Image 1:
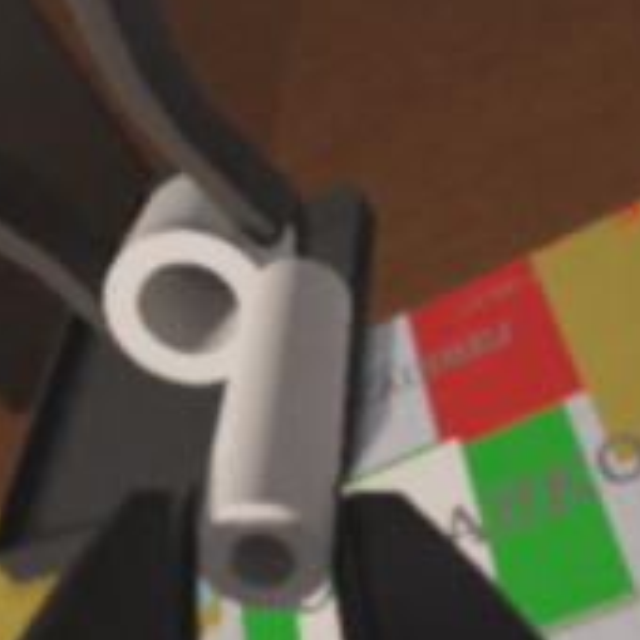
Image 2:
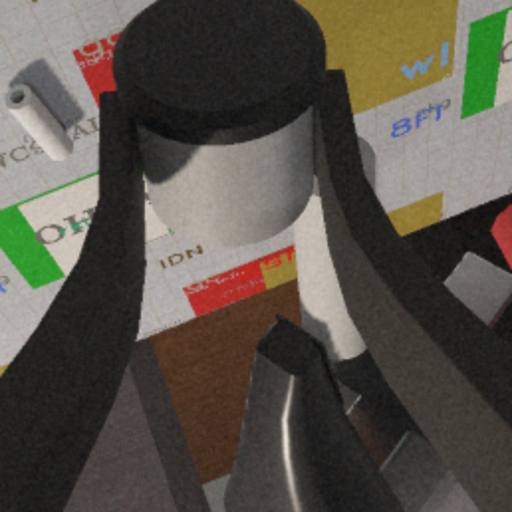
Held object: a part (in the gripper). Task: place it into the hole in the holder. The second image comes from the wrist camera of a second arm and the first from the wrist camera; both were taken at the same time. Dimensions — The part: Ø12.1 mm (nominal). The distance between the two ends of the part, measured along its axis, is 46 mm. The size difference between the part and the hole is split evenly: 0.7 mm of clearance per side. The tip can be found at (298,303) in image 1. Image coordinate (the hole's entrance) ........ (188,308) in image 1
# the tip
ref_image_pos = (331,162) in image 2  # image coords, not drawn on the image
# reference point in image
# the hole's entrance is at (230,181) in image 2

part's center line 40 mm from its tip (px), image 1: (267,519)
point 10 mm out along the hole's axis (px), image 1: (170,349)
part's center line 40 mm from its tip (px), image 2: (337,311)
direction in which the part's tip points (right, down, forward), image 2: [-0.15, -0.60, -0.79]
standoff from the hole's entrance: 5.5 mm
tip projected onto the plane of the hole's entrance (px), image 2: (331,135)
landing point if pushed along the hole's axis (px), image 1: (304,282)
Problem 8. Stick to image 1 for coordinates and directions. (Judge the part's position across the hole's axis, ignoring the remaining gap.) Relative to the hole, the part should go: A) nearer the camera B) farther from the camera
B
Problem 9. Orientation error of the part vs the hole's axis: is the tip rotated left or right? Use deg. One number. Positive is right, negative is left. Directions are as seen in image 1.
-4
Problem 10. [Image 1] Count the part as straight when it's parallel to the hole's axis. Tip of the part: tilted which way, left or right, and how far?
4° to the left
